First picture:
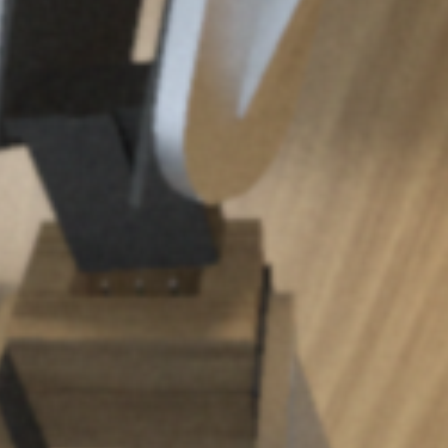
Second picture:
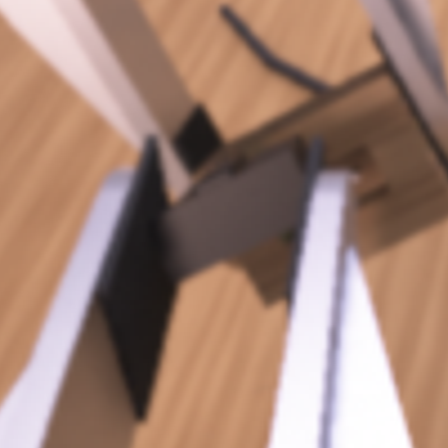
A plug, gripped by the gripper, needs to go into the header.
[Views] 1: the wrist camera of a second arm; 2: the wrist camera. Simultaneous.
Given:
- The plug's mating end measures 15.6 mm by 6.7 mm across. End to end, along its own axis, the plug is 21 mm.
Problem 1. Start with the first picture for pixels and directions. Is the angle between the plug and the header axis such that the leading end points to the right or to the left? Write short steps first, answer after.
Leading end at [152, 248]
20 mm back along its center line: [101, 95]
If it were straight, that would be at [123, 89]
The difference has a component of 22.5 px to the left
At about 10.95 px/mm, that's 22.5 / 10.95 = 2.1 mm
Its tail end leans asin(2.1 / 20) = 6° that way, so its leading end points to the right
Answer: Right

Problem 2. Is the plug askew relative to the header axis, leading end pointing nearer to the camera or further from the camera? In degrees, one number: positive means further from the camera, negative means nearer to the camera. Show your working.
If it were straight, the plug would be seen about 47° from end-on
It's seen about 47° from end-on
Its tail end leans 47 - 47 = 0°
Answer: 0

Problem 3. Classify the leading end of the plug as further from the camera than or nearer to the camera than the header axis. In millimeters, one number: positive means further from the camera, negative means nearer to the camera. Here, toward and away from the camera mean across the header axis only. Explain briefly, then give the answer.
The first picture: leading end at [152, 248], header at [136, 274]
The second picture: leading end at [255, 185], header at [324, 195]
Let g be the gap along the axis, d the offset away from the first picture's camera, and s the offset to the right in the first picture
s ≈ 2.3 mm
In the first picture it looks 2.4 mm out along the axis: 0.72 g + 0.69 d - 0.01 s = 2.4
In the second picture it looks -7.9 mm across the axis (right is positive): 0.94 d - 0.33 s = -7.9
Solving: g = 10.6 mm, d = -7.6 mm
Answer: -7.6

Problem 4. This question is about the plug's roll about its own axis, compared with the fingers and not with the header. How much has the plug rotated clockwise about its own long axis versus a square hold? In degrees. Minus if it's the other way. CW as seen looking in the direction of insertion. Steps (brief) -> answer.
Across its leading end, its midline runs from [83, 252] to [224, 243]
Square in the fingers, that would run from [96, 228] to [212, 269]
So it's rolled about 27° anticlockwise
Answer: -27
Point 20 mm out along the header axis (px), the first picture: [109, 140]
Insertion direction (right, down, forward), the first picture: [0.00, 0.69, 0.72]
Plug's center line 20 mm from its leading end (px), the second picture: [232, 217]
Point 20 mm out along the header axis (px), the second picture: [302, 239]
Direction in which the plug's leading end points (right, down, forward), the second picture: [-0.05, -0.15, 0.99]
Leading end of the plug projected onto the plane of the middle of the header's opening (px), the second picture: [270, 166]
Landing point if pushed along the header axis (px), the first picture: [165, 316]
